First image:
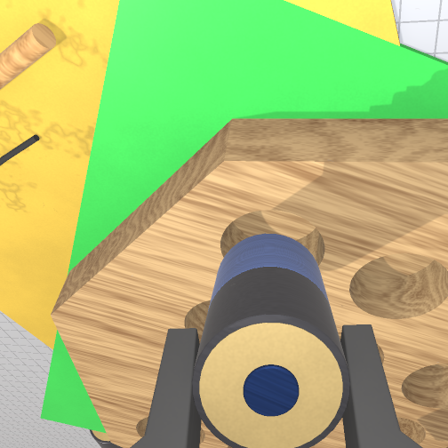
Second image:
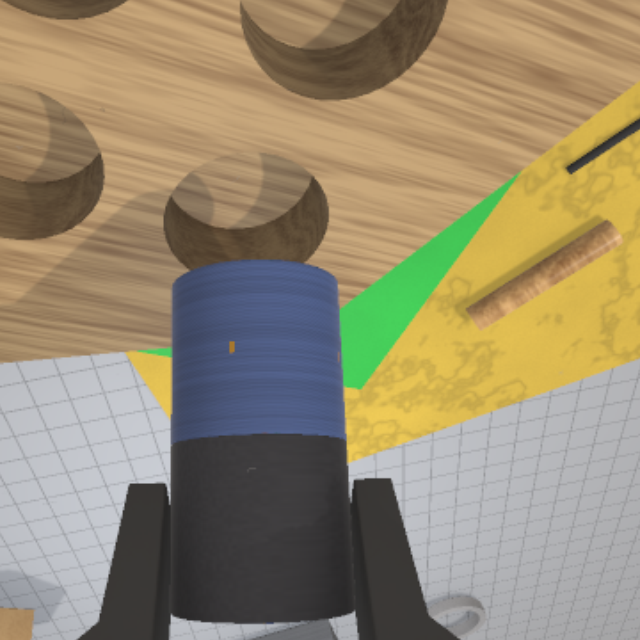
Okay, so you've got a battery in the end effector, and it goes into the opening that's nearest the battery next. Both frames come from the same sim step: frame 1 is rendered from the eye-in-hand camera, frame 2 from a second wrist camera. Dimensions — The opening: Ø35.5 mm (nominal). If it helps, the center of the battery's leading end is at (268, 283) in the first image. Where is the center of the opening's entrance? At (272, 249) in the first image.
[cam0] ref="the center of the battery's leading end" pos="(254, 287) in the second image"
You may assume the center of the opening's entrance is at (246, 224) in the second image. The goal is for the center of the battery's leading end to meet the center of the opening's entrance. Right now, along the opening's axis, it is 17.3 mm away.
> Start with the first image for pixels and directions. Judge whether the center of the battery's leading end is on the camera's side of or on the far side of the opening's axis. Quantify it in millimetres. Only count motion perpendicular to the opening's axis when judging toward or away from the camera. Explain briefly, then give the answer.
The first image: tip at (268, 283), opening at (272, 249)
The second image: tip at (254, 287), opening at (246, 224)
Let g be the gap along the axis, d the offset away from the first image's camera, and s the offset to the right in the first image
s ≈ -0.2 mm
In the first image it looks 10.9 mm out along the axis: 0.71 g + 0.7 d = 10.9
In the second image it looks 12.5 mm out along the axis: 0.62 g - 0.77 d - 0.11 s = 12.5
Solving: g = 17.5 mm, d = -2.1 mm
Answer: camera's side, 2.1 mm
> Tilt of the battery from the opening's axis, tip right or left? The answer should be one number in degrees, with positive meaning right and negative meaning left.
-2
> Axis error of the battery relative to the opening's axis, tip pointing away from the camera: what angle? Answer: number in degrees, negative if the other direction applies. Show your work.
If it were straight, the battery would be seen about 49° from end-on
It's seen about 21° from end-on
Its back end leans 49 - 21 = 28° towards the camera, so its tip points away from the camera
Answer: 28
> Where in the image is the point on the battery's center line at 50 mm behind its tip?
(270, 362)
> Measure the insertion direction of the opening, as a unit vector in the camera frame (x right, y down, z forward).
[0.07, -0.67, 0.74]
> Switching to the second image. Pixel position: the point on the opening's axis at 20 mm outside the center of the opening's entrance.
(255, 288)
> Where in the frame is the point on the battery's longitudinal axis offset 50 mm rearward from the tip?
(261, 547)
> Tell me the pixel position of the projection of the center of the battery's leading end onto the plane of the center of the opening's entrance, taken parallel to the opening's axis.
(247, 232)
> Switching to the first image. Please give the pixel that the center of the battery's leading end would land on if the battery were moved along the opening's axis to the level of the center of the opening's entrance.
(271, 244)
